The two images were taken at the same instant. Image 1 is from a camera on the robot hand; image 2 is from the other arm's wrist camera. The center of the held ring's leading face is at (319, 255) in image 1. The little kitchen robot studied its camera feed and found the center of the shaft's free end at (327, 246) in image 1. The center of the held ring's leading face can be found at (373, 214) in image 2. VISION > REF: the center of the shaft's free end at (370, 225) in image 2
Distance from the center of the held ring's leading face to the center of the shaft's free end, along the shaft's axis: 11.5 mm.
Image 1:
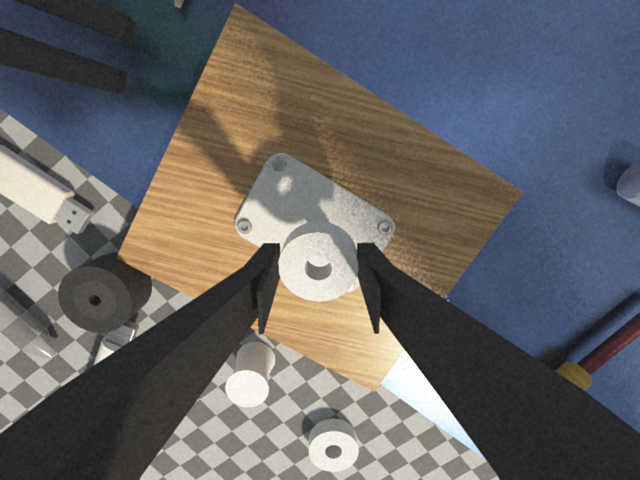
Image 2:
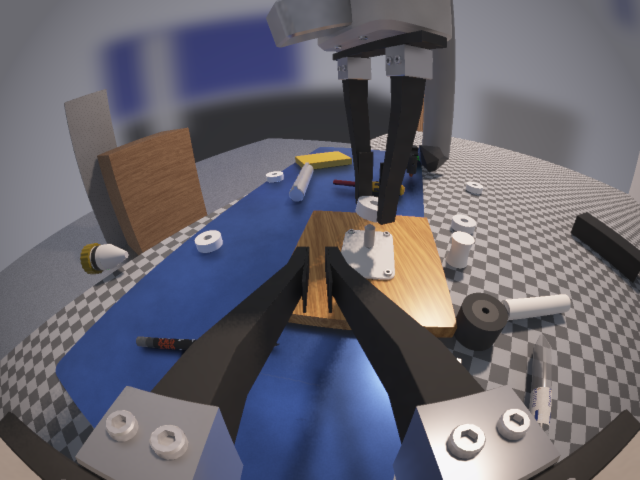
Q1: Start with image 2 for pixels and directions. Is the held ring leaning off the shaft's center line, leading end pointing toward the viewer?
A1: yes
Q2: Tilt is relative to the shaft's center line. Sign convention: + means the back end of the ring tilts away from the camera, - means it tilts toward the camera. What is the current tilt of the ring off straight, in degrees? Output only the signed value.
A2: +4
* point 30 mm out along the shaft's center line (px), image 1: (330, 273)
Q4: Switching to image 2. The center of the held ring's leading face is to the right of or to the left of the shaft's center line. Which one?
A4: right
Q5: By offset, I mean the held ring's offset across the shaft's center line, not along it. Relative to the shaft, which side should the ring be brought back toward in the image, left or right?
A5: Left
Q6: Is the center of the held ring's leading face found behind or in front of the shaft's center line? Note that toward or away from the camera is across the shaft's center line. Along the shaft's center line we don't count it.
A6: in front
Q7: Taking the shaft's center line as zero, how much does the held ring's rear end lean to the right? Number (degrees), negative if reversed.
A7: 11
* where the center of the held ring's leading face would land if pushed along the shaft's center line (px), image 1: (319, 246)
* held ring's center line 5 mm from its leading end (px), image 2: (374, 208)
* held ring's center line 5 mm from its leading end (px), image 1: (318, 262)
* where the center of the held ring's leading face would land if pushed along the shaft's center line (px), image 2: (372, 227)
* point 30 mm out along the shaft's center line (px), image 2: (372, 190)
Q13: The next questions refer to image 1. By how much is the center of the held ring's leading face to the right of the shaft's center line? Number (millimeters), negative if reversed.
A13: -3
